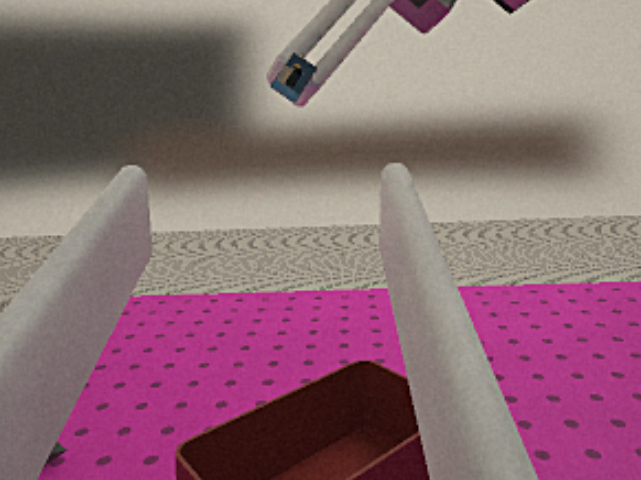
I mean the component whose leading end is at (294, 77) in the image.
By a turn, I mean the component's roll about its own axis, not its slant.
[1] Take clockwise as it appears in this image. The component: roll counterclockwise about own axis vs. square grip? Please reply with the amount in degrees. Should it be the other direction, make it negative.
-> 6.5
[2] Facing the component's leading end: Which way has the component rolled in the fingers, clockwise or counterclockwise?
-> counterclockwise
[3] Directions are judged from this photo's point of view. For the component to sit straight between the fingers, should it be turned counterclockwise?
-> no
